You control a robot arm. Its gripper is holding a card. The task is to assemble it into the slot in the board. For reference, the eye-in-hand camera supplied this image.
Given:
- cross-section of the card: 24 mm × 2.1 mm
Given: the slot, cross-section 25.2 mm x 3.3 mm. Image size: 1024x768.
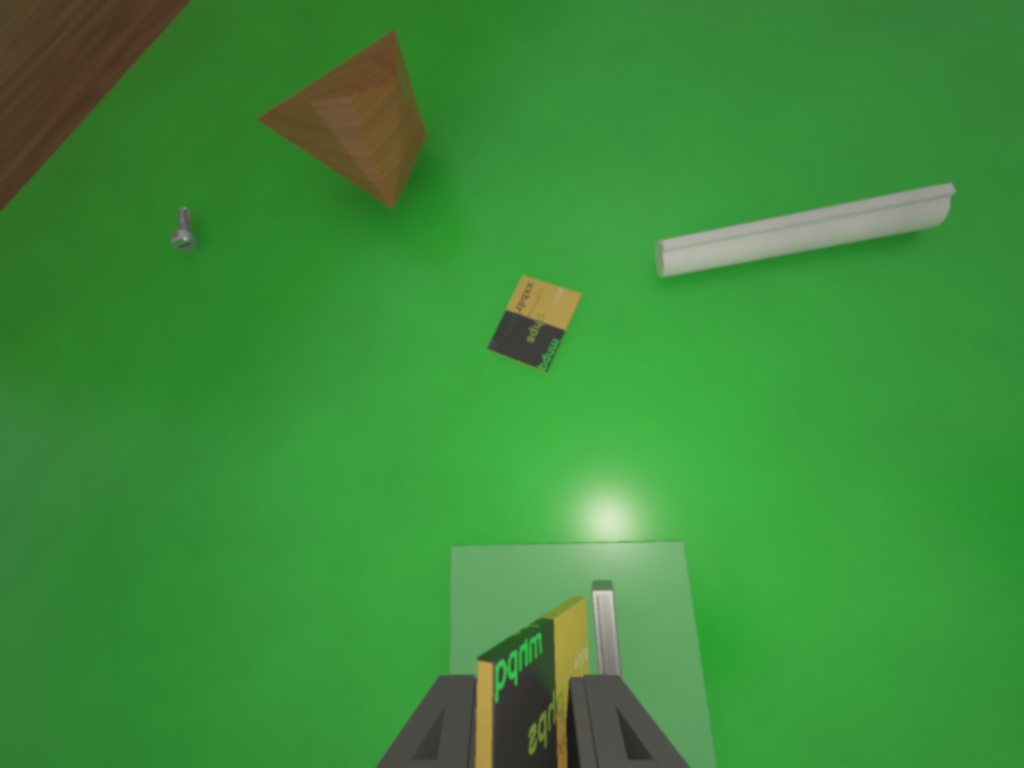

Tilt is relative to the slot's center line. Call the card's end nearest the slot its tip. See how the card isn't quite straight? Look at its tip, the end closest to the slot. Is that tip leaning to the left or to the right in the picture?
Right
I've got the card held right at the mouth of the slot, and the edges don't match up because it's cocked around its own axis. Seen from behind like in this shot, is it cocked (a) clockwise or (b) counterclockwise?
a
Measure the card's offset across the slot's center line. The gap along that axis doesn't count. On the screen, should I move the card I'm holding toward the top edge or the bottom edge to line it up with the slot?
bottom
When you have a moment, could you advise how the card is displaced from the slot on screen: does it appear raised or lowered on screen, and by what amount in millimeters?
Raised, 9 mm
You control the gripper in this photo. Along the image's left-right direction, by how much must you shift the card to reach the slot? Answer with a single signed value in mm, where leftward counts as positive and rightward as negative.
-4 mm
